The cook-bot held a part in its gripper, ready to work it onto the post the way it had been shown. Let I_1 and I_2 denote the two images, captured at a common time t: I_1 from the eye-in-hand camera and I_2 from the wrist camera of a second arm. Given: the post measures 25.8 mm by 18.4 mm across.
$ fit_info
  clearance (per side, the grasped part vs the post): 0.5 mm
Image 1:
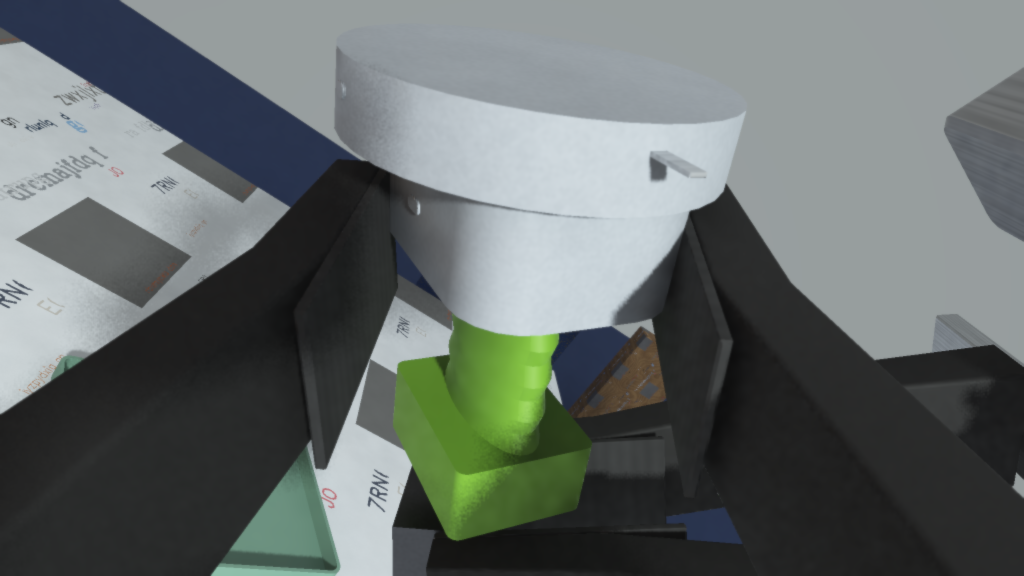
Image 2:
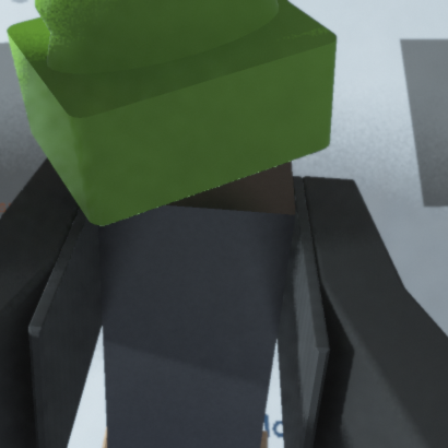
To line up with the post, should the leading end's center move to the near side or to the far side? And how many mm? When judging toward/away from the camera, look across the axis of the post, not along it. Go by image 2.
Far side, 5.0 mm
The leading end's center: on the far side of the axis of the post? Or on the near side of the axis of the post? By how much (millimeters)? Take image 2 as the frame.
Near side, 5.0 mm
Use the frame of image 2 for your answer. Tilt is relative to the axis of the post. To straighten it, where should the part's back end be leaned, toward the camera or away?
It should be leaned away from the camera.
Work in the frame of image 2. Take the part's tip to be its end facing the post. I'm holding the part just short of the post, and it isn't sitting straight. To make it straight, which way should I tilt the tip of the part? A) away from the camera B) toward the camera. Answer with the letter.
B
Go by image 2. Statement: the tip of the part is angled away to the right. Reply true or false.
true
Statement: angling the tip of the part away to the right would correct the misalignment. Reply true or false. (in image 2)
false
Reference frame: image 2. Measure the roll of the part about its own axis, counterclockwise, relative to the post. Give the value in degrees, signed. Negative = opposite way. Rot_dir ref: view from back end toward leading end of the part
+30
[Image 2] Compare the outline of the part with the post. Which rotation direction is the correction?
Clockwise
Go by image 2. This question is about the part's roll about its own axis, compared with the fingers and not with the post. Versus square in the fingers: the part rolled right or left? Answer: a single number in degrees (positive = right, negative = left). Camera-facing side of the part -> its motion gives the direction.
+29
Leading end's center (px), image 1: (480, 463)
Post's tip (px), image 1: (454, 486)
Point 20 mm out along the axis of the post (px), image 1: (456, 394)
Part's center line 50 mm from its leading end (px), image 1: (519, 209)
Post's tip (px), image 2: (200, 171)
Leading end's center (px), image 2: (176, 137)
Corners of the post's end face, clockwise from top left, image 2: (116, 133), (290, 146), (295, 214), (96, 200)
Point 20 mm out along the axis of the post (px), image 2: (208, 27)
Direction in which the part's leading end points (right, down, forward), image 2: [0.05, 0.70, 0.71]
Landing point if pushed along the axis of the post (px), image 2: (175, 189)
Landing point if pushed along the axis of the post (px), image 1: (479, 498)
